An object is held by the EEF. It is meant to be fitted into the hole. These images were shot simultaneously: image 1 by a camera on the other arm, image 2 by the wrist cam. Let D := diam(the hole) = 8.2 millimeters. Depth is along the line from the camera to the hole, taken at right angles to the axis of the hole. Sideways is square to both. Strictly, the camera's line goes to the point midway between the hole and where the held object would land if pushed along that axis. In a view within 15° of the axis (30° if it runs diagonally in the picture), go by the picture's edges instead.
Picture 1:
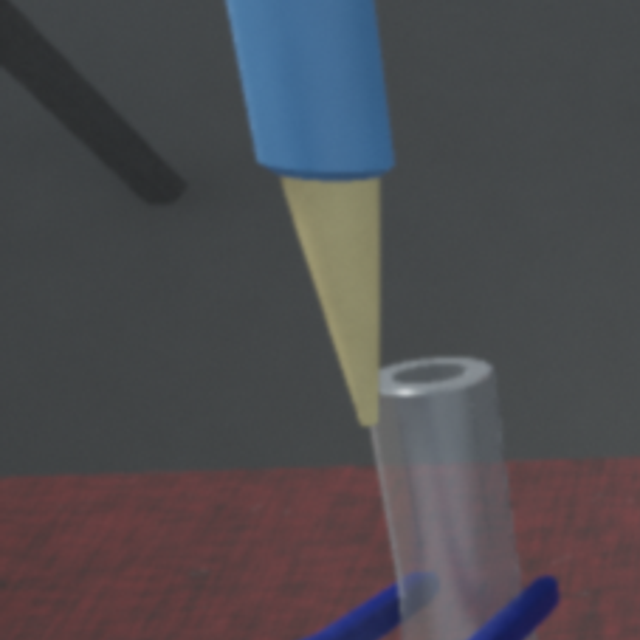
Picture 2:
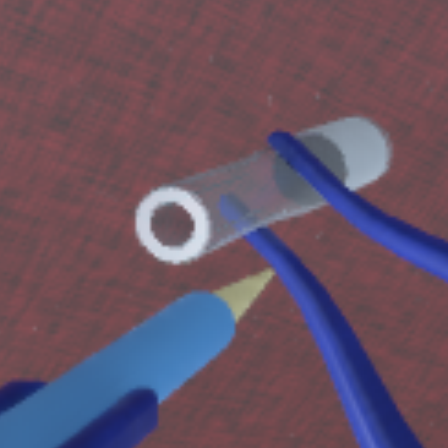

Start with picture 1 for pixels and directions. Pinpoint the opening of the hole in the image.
[430, 373]
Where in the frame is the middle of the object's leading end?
[369, 422]
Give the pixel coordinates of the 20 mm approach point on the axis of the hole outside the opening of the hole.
[406, 214]
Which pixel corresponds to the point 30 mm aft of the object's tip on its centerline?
[321, 116]
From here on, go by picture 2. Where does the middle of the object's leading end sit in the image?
[269, 273]
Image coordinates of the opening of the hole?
[171, 225]
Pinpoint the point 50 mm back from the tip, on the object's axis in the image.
[113, 390]
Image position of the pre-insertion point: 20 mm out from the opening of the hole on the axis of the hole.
[94, 256]
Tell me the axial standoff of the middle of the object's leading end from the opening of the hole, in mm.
1.2 mm
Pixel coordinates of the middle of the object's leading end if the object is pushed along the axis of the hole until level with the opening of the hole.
[272, 271]
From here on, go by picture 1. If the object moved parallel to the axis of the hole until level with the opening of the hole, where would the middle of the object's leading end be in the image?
[371, 433]
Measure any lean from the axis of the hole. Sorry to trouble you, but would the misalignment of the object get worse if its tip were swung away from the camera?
Yes
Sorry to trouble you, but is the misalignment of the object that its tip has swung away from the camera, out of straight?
Yes
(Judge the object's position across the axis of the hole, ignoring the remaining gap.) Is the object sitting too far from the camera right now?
No
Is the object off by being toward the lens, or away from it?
Toward the lens, 18.6 mm.
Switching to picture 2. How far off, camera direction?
12.8 mm too close to the camera.
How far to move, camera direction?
12.8 mm away from the camera.
